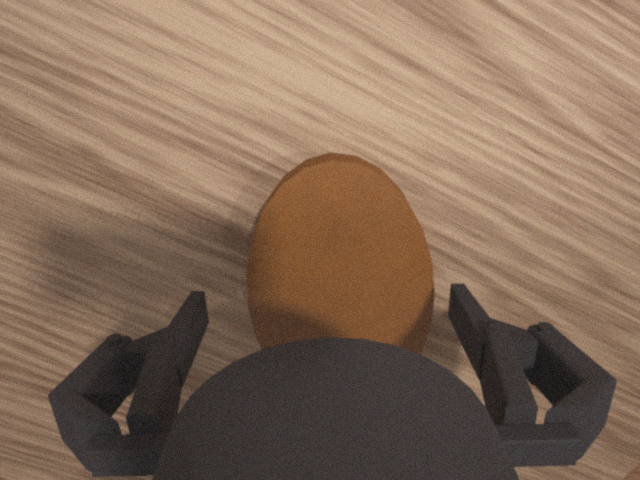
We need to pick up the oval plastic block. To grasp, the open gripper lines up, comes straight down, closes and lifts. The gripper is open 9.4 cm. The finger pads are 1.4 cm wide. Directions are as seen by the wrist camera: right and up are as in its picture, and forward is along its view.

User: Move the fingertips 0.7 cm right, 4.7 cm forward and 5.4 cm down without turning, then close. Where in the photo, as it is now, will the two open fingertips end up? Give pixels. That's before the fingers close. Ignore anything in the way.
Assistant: [244, 404] and [436, 399]

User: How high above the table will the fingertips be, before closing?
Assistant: 0.5 cm

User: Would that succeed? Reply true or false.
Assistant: false

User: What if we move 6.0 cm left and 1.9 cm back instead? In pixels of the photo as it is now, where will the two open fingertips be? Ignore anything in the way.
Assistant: [21, 315] and [292, 307]

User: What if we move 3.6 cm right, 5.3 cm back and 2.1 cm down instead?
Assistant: [292, 413] and [637, 404]
